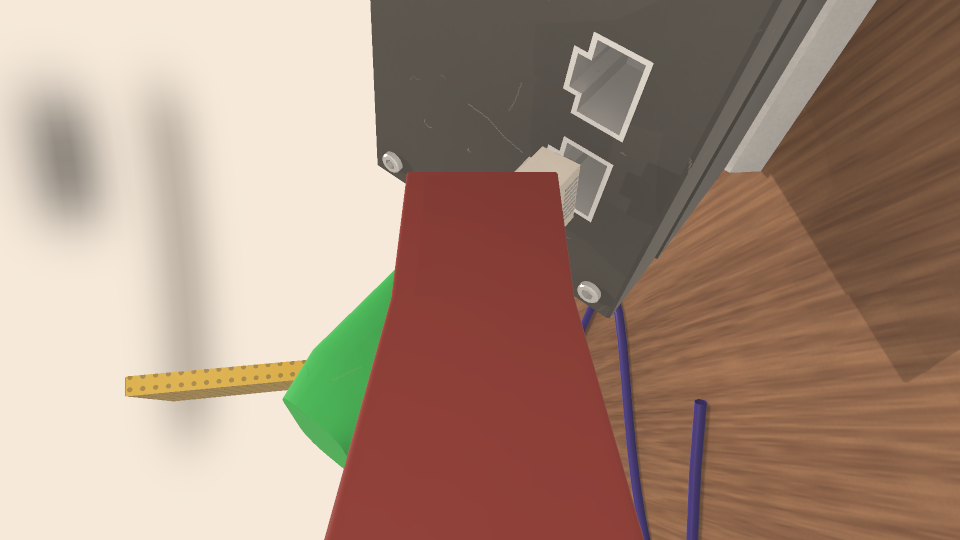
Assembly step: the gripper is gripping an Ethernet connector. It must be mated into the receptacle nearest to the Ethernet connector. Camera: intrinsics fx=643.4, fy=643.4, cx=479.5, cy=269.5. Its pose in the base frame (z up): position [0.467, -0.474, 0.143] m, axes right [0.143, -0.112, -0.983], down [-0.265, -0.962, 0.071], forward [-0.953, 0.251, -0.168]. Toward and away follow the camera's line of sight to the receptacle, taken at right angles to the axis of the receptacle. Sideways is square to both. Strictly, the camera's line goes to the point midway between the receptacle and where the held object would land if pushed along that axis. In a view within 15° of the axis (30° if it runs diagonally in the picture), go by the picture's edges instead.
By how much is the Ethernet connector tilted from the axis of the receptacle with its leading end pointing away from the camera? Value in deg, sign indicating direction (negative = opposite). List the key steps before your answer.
Leading end at (559, 182)
50 mm back along its center line: (327, 431)
If it were straight, that would be at (325, 425)
The difference has a component of 3.7 px further from the camera
At about 1.69 px/mm, that's 3.7 / 1.69 = 2.2 mm
Its tail end leans asin(2.2 / 50) = 3° that way, so its leading end points nearer to the camera
=> -3

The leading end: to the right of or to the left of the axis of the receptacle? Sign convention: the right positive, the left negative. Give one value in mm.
-2.0

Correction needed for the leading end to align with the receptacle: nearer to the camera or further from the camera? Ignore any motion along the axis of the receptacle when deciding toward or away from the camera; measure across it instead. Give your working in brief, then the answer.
Leading end at (559, 182), receptacle at (578, 181)
Gap along the axis ≈ 5.5 mm
Pushed straight in, it lands at (577, 162)
Its miss has a component of 13.2 px nearer to the camera
Scale that way ≈ 4.26 px/mm
Offset = 13.2 / 4.26 = 3.1 mm
=> further

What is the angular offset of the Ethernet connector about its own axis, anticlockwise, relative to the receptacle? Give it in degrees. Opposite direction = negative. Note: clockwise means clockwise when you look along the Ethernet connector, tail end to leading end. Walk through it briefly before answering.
Across its leading end, its midline runs from (535, 170) to (583, 194)
Matched to the receptacle, that would run from (535, 167) to (583, 196)
So it's rolled about 7° anticlockwise
=> 7

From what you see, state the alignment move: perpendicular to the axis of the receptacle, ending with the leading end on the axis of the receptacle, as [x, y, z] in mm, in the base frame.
[-3.2, -1.8, -0.7]

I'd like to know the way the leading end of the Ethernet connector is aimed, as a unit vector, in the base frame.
[-0.18, 0.67, -0.72]
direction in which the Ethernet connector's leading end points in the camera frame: [0.60, -0.65, 0.46]
